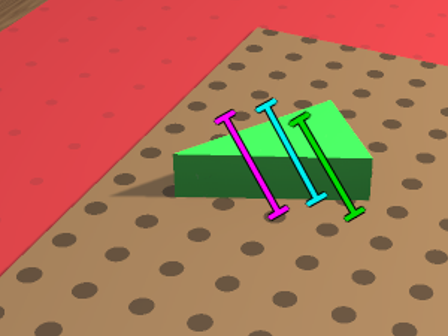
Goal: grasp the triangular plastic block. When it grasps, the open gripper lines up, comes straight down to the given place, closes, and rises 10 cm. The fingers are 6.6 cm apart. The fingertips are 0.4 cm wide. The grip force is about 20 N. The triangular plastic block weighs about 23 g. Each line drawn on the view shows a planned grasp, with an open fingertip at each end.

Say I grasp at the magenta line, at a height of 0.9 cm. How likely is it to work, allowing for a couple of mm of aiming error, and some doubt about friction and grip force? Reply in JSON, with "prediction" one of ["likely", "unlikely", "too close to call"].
{"prediction": "likely"}
